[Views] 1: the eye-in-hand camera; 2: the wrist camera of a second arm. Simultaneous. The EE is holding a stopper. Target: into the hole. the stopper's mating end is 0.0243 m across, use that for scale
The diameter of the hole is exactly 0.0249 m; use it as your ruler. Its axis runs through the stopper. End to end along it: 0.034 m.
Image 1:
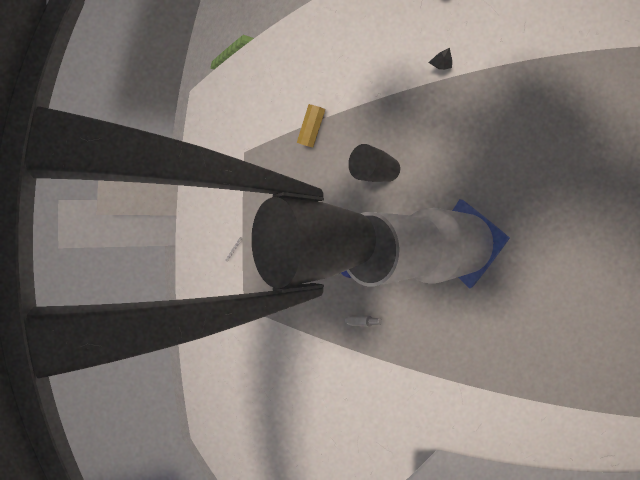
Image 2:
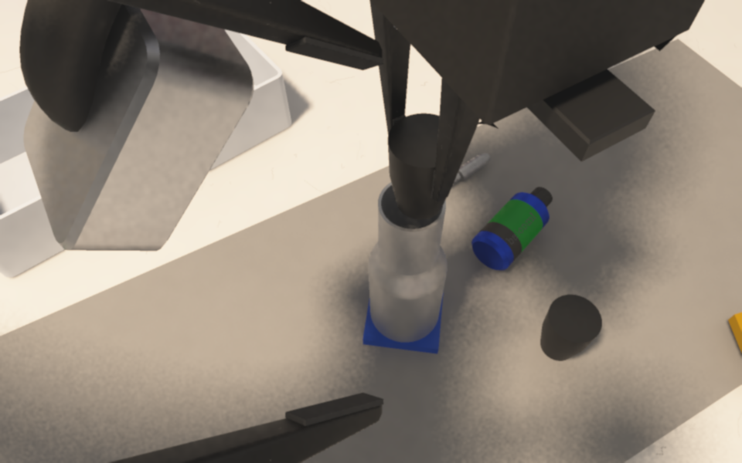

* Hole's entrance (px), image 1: [367, 249]
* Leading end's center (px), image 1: [355, 238]
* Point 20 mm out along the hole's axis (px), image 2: [414, 172]
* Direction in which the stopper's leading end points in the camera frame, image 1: [0.76, -0.04, 0.65]

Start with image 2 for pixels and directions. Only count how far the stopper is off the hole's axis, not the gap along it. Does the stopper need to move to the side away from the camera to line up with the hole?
Yes

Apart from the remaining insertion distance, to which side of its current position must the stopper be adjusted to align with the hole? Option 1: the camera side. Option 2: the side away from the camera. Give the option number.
2
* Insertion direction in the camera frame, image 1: [0.75, -0.02, 0.66]
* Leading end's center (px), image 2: [419, 200]
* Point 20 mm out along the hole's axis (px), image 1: [328, 251]
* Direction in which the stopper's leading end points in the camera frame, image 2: [0.02, 0.57, 0.82]
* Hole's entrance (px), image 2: [411, 203]
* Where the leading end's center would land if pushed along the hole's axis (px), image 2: [419, 209]
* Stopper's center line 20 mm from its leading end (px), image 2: [422, 167]
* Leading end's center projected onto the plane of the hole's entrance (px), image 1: [365, 238]
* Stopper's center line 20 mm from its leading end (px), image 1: [312, 240]

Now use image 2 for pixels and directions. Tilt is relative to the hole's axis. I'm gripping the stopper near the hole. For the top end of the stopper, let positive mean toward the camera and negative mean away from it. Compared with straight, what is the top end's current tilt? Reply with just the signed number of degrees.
-2

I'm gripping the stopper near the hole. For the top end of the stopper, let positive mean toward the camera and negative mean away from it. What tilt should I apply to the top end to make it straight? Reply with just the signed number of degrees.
2

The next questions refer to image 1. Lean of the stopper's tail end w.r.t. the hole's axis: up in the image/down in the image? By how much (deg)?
1 degree down
